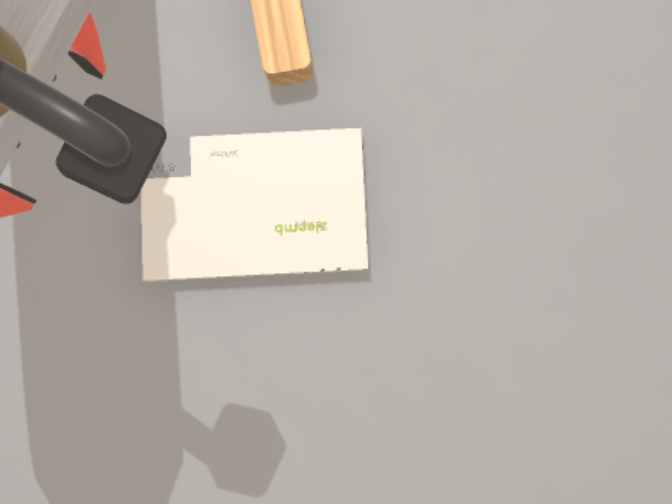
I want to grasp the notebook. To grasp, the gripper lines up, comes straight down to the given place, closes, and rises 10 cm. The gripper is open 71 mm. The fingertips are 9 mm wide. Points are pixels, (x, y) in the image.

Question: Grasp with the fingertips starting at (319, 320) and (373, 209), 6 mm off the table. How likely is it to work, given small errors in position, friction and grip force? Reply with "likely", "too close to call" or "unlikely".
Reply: unlikely
